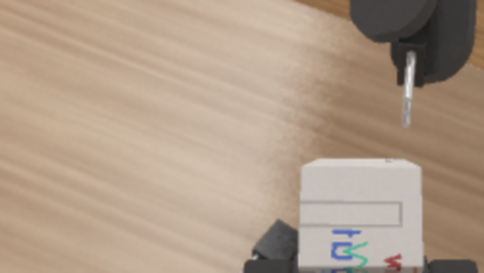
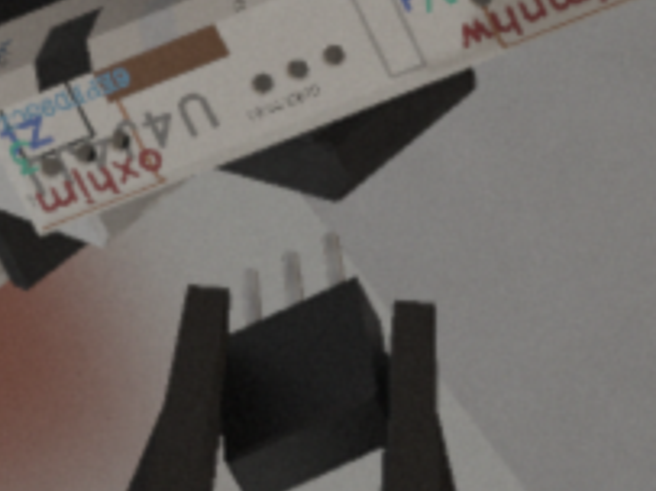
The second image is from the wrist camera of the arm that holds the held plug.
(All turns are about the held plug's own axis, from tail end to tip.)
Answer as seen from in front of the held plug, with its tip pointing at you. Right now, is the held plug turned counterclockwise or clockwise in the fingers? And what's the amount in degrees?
28° clockwise
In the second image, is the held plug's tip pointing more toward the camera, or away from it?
Away
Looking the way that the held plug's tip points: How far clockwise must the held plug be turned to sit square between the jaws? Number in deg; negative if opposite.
+28
